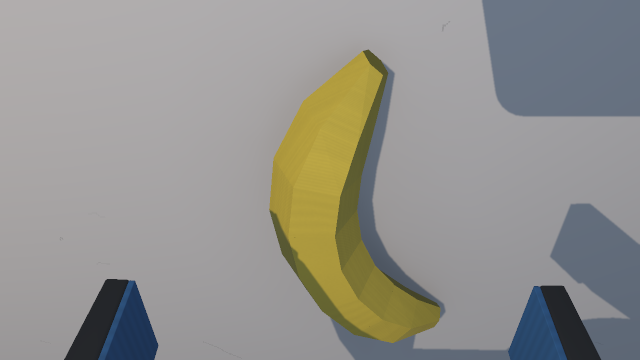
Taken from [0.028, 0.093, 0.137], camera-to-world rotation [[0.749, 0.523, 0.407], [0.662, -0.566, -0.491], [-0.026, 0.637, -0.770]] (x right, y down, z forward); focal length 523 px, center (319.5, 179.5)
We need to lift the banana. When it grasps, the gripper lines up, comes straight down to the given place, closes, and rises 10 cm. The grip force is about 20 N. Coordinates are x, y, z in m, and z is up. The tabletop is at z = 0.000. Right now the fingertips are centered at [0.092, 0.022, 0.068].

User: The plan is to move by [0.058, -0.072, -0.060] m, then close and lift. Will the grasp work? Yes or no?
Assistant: No

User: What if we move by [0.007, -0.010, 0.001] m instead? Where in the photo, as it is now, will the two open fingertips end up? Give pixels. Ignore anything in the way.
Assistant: [151, 348] and [501, 354]

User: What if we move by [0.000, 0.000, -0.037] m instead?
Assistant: [185, 201] and [482, 204]
